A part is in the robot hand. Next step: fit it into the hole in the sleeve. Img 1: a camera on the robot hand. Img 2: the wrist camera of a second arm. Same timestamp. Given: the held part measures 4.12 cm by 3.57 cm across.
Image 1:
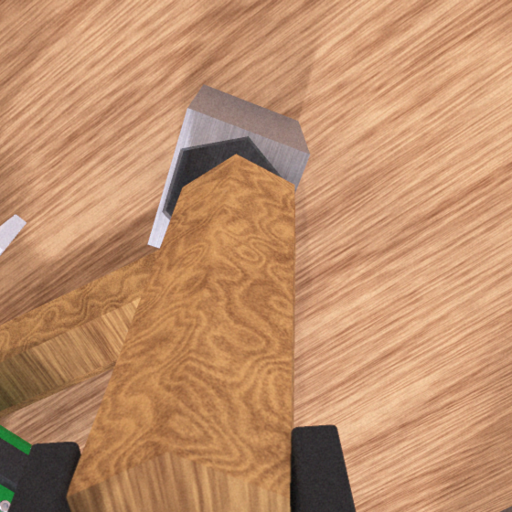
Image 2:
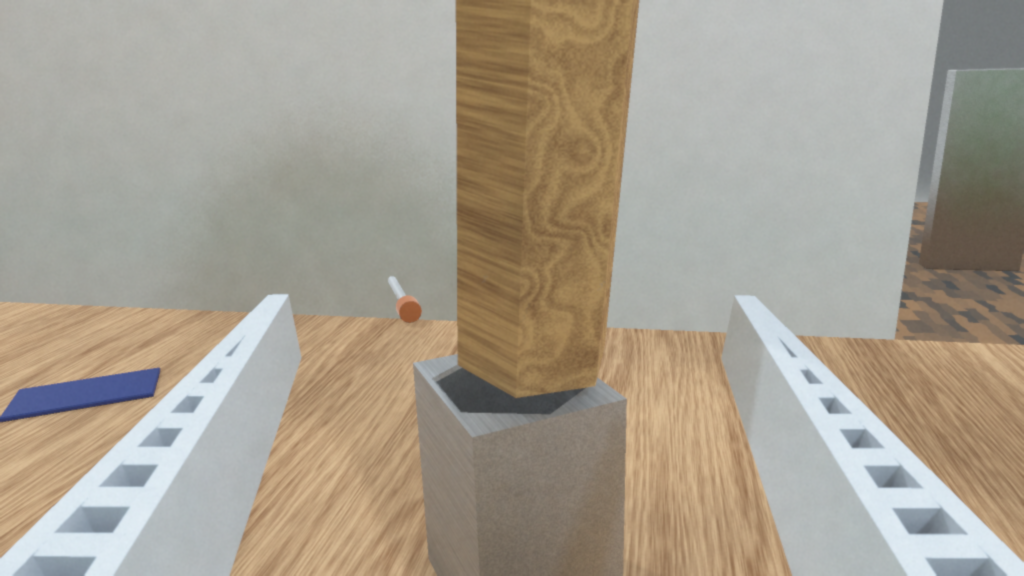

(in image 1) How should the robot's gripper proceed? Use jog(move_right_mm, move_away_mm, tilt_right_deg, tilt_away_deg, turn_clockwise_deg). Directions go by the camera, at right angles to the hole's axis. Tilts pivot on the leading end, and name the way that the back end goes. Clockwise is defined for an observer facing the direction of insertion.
jog(-5.2, -2.6, 2, -8, 22)
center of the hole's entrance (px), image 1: [226, 200]
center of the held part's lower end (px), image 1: [240, 216]
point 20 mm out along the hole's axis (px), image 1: [223, 218]
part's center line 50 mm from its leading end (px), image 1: [226, 297]
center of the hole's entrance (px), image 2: [512, 379]
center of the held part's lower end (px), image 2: [533, 355]
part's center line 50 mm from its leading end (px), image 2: [542, 171]
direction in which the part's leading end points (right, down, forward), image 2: [-0.03, 0.90, 0.43]
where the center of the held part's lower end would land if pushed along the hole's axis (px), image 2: [533, 377]
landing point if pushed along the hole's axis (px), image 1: [241, 210]

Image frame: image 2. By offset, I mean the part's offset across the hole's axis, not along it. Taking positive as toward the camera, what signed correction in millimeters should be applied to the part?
+1 mm
